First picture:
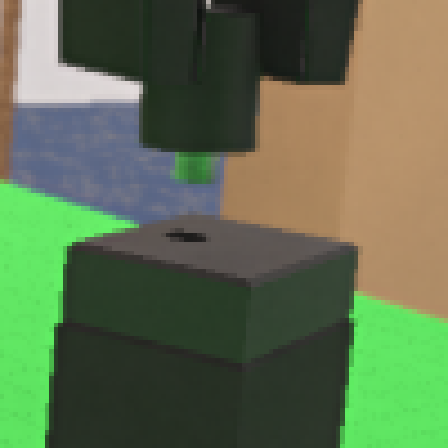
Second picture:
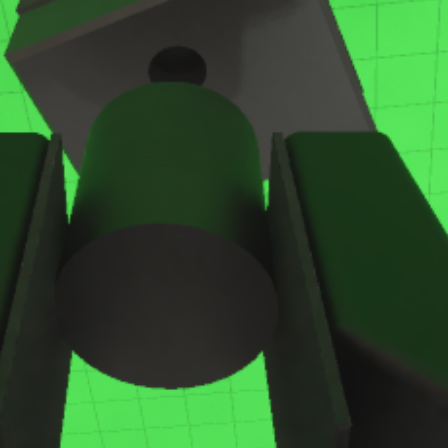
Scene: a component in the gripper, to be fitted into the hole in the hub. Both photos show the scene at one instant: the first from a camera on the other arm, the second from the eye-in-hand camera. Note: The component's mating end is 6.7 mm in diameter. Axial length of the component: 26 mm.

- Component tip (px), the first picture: (195, 179)
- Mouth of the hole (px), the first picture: (186, 236)
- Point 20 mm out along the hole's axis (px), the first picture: (198, 109)
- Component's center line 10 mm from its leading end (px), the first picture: (198, 114)
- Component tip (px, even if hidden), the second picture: (173, 127)
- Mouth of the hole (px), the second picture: (177, 71)
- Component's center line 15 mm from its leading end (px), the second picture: (169, 218)
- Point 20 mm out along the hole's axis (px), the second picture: (180, 177)
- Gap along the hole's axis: 9.4 mm
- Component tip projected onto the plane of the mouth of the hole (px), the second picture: (172, 82)
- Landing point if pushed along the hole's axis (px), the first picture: (189, 239)
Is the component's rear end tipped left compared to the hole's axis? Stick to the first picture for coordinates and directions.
Yes
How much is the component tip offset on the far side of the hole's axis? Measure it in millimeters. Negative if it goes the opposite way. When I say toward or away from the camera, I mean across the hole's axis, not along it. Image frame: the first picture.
-1.6
